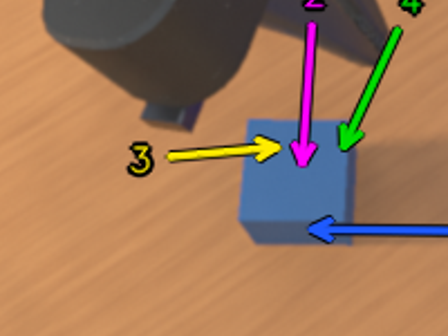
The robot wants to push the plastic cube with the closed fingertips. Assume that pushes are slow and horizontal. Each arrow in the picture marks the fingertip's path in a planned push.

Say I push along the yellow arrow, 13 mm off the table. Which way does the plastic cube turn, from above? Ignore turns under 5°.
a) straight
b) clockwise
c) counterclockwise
b
